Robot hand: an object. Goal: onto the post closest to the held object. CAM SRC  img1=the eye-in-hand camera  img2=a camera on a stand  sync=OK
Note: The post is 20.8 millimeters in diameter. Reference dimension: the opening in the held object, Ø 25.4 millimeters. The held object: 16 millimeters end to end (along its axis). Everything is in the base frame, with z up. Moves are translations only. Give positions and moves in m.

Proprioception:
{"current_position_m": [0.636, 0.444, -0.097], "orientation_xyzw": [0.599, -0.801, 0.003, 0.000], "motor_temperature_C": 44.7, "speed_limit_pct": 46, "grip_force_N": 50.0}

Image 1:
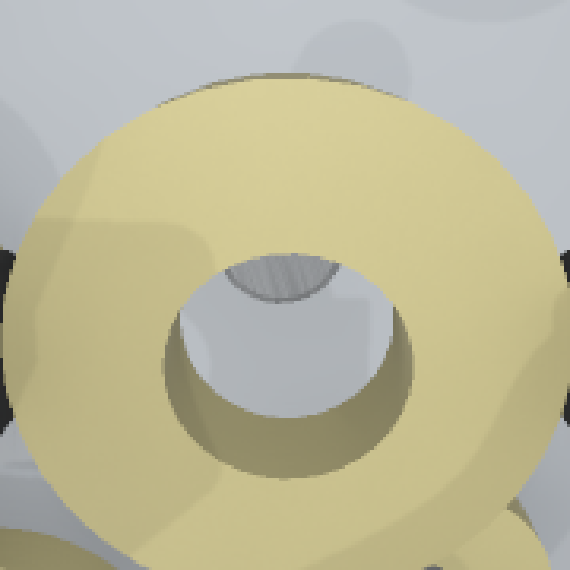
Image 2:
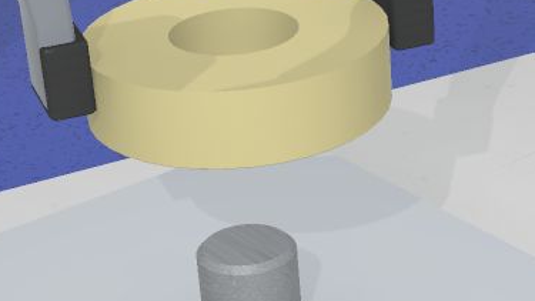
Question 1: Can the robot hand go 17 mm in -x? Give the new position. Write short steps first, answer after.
Now at [0.636, 0.444, -0.097]
Move by [-0.017, 0.000, 0.000]
x: 0.636 - 0.017 = 0.619
y: 0.444 + 0.000 = 0.444
z: -0.097 + 0.000 = -0.097
Answer: [0.619, 0.444, -0.097]
